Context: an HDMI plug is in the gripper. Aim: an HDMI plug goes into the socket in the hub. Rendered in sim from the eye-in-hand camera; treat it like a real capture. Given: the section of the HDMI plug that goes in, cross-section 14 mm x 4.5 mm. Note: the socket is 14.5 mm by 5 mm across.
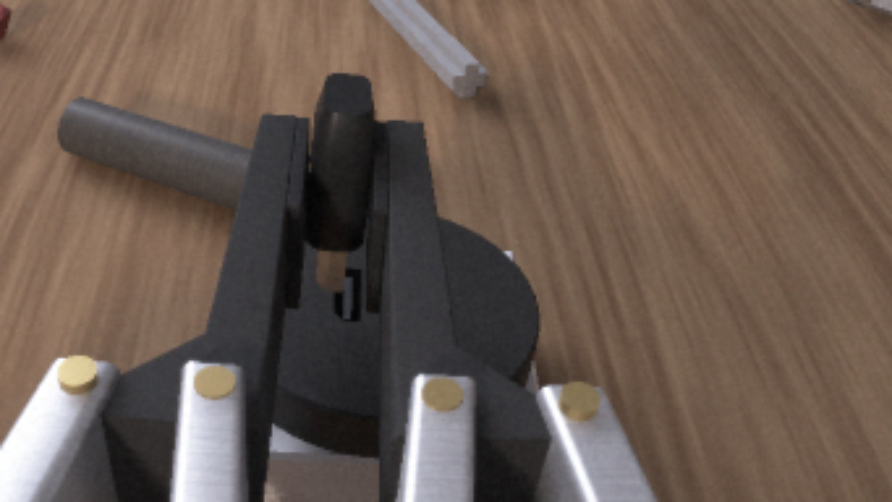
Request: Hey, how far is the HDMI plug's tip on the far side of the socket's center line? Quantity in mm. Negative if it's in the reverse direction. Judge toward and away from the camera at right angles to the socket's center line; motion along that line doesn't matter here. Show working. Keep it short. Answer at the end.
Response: Tip at (330, 264), socket at (347, 294)
Gap along the axis ≈ 11.5 mm
Pushed straight in, it lands at (328, 315)
Its miss has a component of 22.2 px nearer to the camera
Scale that way ≈ 3.76 px/mm
Offset = 22.2 / 3.76 = 5.9 mm
Answer: -5.9
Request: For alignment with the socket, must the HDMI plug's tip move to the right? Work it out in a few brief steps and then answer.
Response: Tip at (330, 264), socket at (347, 294)
Gap along the axis ≈ 11.5 mm
Pushed straight in, it lands at (328, 315)
Its miss has a component of 18.5 px to the left
Scale that way ≈ 5.66 px/mm
Offset = 18.5 / 5.66 = 3.3 mm
Answer: Yes
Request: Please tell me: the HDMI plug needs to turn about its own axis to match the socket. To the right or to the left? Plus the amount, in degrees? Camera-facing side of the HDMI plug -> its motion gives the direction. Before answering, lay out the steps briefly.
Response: Across its tip, its midline runs from (317, 263) to (344, 265)
Matched to the socket, that would run from (317, 263) to (344, 265)
So it's rolled about 0°
Answer: 0 degrees
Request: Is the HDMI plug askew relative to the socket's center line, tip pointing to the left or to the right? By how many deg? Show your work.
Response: Tip at (330, 264)
30 mm back along its center line: (346, 109)
If it were straight, that would be at (337, 109)
The difference has a component of 8.3 px to the right
At about 6.71 px/mm, that's 8.3 / 6.71 = 1.2 mm
Its top leans asin(1.2 / 30) = 2° that way, so its tip points to the left
Answer: 2 degrees left
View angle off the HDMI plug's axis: 51 degrees
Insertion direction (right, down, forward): [-0.02, 0.81, 0.59]
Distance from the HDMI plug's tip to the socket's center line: 6.7 mm
